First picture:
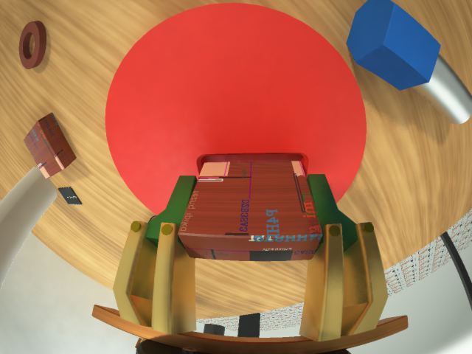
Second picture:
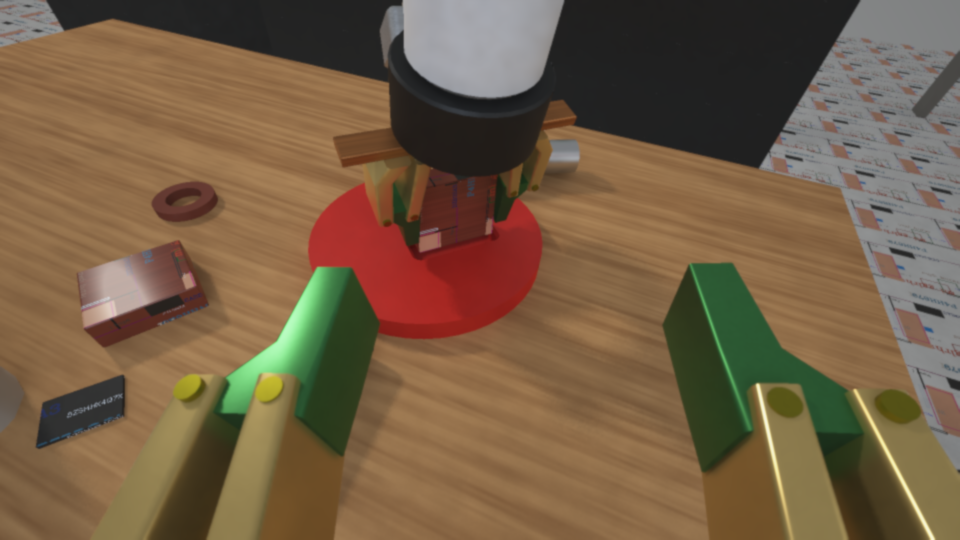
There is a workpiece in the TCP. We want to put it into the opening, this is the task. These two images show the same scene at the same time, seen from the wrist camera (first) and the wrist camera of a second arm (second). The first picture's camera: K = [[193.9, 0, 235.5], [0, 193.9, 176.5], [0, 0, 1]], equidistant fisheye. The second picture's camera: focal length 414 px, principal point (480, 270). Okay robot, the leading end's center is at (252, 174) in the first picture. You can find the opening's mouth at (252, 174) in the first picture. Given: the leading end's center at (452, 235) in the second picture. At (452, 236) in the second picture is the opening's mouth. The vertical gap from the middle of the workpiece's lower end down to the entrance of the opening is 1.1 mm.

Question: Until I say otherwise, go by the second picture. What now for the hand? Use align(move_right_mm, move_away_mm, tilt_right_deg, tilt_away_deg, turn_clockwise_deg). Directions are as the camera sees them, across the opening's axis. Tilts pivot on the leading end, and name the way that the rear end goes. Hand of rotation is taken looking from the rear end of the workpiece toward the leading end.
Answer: align(0.2, -0.7, 0, 0, 0)
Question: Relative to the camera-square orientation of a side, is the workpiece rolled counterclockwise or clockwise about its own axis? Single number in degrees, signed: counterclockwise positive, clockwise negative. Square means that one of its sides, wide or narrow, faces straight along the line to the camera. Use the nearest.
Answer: 23
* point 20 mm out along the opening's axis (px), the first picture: (251, 199)
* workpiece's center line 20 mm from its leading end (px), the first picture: (251, 199)
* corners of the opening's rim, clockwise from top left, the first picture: (198, 157), (306, 156), (300, 189), (205, 190)
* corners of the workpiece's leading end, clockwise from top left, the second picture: (411, 236), (480, 219), (491, 233), (420, 252)
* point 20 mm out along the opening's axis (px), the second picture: (452, 212)
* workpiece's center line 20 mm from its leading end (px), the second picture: (452, 210)
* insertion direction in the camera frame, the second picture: [-0.05, 0.70, 0.71]
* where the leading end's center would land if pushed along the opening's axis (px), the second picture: (452, 236)
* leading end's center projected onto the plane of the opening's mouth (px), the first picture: (252, 173)
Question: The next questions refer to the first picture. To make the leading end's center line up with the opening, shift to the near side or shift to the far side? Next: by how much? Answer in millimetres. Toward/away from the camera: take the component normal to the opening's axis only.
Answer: far side, 1 mm
